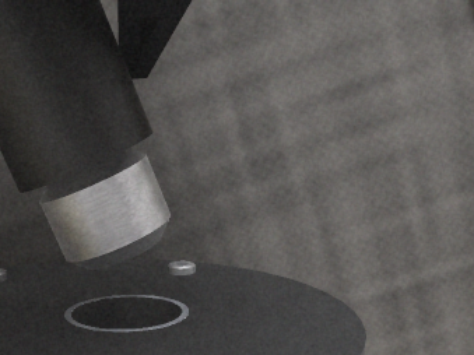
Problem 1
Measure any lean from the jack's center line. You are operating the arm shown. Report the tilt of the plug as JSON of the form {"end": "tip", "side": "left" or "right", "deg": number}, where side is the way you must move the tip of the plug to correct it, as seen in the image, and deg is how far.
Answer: {"end": "tip", "side": "left", "deg": 21}
